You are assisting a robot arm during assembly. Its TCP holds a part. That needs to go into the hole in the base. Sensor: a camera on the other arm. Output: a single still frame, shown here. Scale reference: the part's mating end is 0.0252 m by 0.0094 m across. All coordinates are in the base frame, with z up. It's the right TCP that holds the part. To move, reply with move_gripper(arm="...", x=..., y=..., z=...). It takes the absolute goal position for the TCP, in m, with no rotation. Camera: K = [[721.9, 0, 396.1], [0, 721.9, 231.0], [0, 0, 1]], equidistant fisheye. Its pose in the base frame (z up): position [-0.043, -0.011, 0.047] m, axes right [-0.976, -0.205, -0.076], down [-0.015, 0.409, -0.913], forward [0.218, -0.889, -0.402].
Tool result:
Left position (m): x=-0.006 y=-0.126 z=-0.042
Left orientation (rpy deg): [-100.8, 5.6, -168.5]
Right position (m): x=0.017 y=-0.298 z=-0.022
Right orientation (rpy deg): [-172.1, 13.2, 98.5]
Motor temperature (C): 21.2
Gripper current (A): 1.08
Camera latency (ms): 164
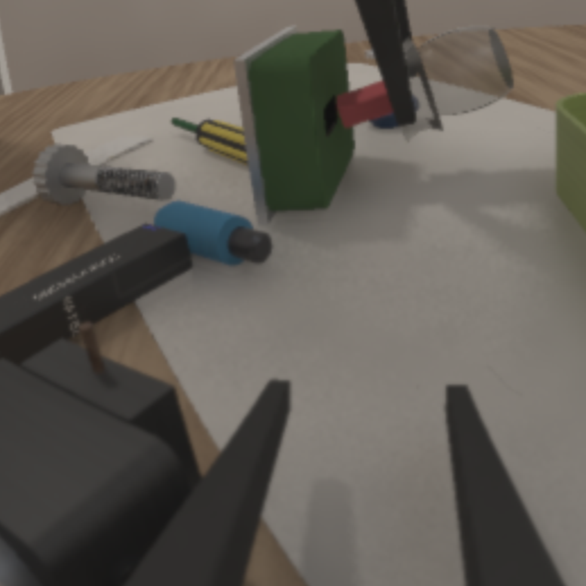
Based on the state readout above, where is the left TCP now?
x=-0.006 y=-0.126 z=-0.042
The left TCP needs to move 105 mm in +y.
move_gripper(arm="left", x=-0.006, y=-0.021, z=-0.042)
